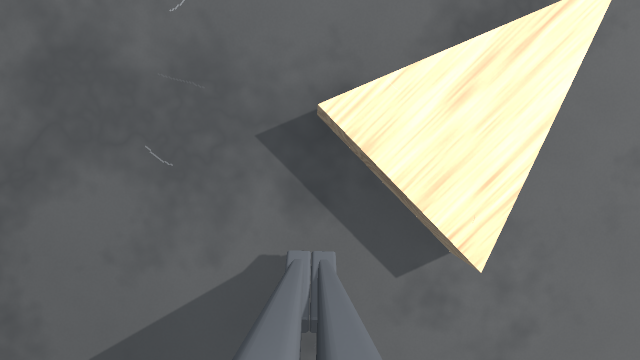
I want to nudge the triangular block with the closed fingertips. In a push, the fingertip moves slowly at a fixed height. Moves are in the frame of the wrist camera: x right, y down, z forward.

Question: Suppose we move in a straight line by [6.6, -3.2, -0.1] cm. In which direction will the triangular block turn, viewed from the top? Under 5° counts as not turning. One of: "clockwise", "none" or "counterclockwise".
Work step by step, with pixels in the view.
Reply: The push goes from [311, 257] to [496, 167].
In the view, it goes mostly right.
The center of mass is at [457, 123].
The push's line passes below the center of mass.
Pushing right, below the center of mass, turns it counterclockwise.
Answer: counterclockwise
